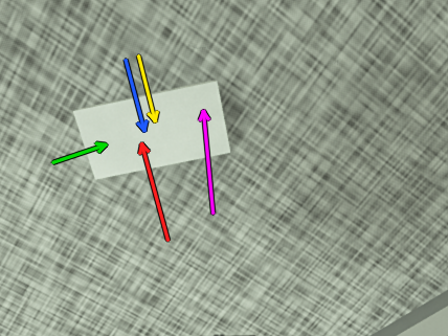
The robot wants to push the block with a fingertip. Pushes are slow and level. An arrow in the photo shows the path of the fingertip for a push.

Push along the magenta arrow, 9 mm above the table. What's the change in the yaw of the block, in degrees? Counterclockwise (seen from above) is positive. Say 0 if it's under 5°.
40
